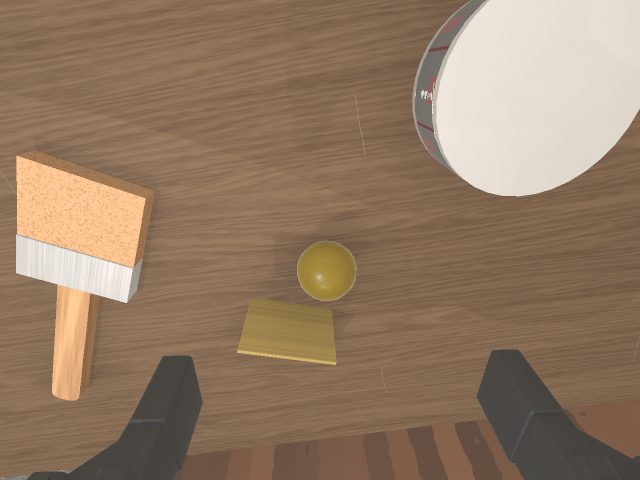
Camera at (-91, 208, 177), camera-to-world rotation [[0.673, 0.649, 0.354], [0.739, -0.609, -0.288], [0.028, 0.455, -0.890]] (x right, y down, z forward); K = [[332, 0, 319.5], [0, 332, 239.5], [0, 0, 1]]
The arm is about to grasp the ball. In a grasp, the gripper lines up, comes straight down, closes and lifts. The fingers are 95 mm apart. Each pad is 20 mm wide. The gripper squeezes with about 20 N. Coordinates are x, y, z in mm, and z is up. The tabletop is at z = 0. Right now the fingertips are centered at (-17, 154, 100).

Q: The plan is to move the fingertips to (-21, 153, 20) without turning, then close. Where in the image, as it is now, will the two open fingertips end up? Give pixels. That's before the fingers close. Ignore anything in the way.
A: (235, 254) and (410, 253)

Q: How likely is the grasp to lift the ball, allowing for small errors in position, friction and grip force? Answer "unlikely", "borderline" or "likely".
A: likely
